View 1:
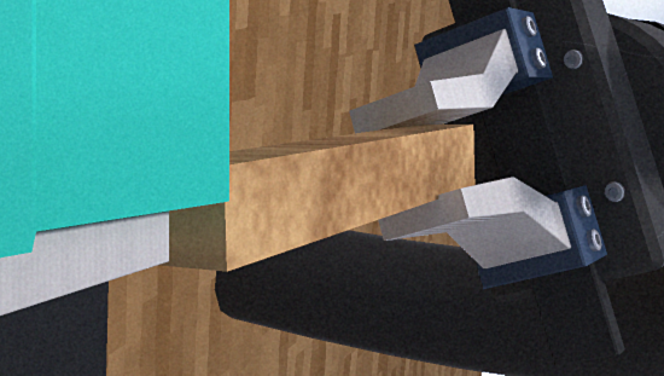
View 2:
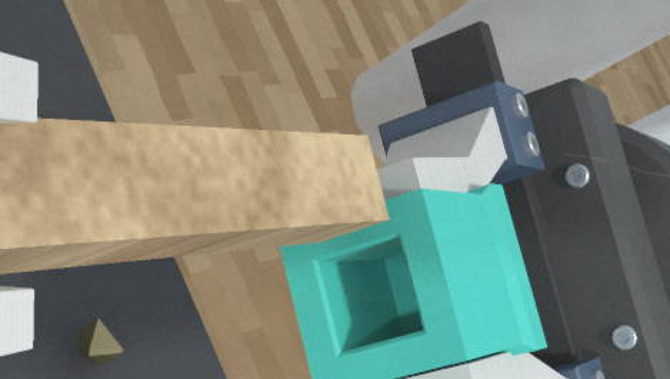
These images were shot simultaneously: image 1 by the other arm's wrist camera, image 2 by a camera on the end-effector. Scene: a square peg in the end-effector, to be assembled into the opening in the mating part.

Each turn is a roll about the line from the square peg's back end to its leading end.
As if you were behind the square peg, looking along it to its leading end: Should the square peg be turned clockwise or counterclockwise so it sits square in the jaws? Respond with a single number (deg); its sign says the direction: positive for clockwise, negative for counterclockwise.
16.7

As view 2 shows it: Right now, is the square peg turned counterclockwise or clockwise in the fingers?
Counterclockwise

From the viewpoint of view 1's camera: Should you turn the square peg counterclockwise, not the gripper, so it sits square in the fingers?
Yes

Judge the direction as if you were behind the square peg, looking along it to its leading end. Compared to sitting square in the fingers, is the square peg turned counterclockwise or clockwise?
Counterclockwise
